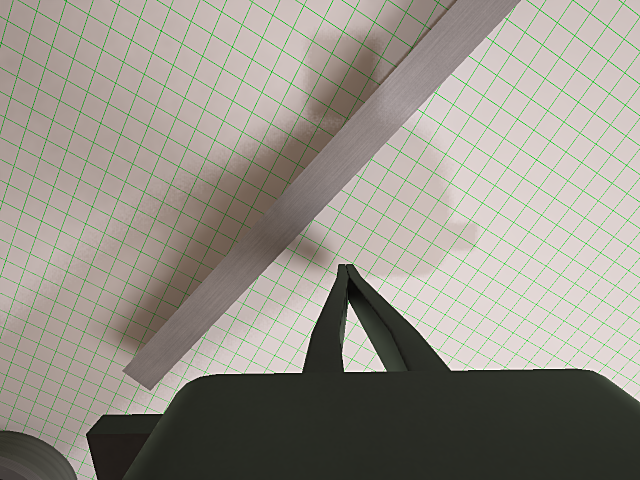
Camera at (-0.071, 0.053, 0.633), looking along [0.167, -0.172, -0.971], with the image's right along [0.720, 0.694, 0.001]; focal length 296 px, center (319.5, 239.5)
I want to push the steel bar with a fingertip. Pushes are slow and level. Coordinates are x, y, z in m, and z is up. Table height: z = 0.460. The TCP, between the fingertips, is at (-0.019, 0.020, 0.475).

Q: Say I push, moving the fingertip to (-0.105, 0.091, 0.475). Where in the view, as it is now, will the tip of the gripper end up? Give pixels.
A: (323, 57)

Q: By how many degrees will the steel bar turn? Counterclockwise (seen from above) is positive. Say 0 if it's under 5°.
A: 19
